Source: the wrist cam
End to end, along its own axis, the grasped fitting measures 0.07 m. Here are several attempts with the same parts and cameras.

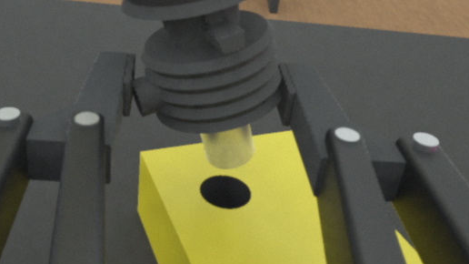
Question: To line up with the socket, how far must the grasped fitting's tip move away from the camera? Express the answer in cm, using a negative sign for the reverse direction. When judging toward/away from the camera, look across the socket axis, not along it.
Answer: 0.0
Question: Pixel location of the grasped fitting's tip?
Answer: (230, 154)
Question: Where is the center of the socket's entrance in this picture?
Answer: (225, 191)
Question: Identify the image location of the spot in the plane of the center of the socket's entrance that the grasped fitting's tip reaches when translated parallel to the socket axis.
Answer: (225, 190)
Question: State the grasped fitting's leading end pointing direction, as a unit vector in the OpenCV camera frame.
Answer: [0.22, 0.88, 0.42]

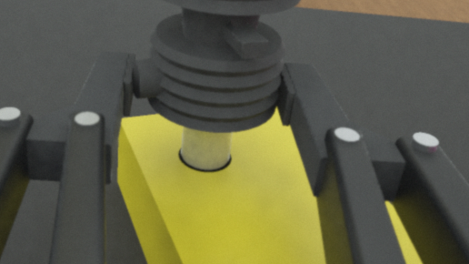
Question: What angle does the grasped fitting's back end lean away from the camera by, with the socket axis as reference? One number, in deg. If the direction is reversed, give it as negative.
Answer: 0.0
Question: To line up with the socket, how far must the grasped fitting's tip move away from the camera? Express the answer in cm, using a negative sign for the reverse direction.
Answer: 0.0
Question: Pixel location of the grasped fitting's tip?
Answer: (204, 155)
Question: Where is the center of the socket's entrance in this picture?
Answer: (204, 155)
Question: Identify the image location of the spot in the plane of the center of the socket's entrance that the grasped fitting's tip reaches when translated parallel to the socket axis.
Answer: (204, 155)
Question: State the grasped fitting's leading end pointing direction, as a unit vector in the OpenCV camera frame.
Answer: [-0.06, 0.89, 0.44]

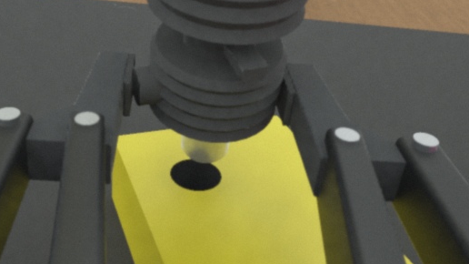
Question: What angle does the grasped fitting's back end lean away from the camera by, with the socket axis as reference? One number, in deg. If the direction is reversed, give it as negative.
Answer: -11.2
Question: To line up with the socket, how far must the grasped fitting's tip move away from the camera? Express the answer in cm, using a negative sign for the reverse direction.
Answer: -0.3
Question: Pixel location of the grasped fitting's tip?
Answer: (204, 146)
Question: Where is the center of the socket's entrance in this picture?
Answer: (195, 174)
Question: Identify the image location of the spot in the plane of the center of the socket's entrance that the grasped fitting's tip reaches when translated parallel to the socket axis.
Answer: (202, 168)
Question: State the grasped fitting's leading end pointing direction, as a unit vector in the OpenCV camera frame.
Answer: [-0.06, 0.79, 0.61]
